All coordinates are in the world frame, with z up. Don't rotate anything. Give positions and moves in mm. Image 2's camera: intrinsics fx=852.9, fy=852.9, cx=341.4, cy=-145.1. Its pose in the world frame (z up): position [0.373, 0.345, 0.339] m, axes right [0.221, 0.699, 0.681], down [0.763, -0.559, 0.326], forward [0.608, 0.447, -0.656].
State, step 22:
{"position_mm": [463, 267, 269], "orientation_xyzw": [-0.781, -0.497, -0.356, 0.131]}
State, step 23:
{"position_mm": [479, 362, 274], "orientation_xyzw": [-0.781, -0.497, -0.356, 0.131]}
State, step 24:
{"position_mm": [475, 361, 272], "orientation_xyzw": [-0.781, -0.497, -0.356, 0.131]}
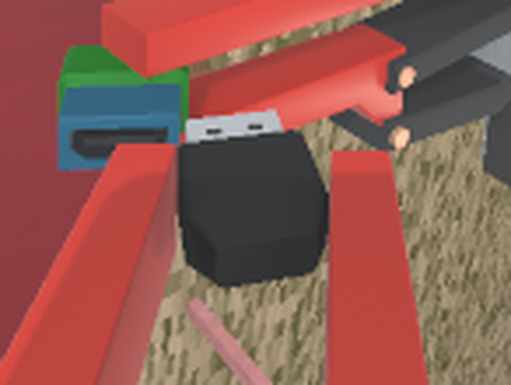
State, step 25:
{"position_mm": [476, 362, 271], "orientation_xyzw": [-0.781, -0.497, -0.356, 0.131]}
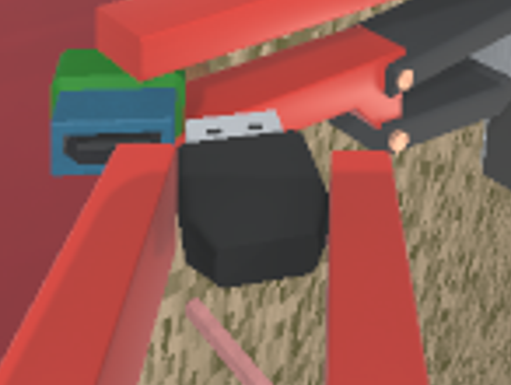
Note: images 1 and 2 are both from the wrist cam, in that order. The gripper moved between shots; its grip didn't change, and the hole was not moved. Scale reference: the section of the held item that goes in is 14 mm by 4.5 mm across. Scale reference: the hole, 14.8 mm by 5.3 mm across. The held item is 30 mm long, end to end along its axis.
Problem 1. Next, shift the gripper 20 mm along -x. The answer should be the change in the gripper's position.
[-20, 0, 0]
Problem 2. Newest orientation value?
[-0.781, -0.497, -0.356, 0.131]
